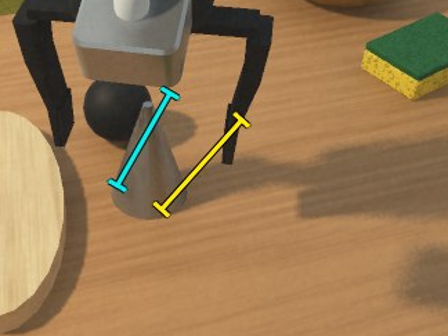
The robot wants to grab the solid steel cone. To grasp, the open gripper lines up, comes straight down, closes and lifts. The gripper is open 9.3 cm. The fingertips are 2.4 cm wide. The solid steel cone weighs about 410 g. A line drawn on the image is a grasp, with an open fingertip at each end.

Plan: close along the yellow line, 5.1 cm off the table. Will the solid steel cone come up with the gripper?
No.
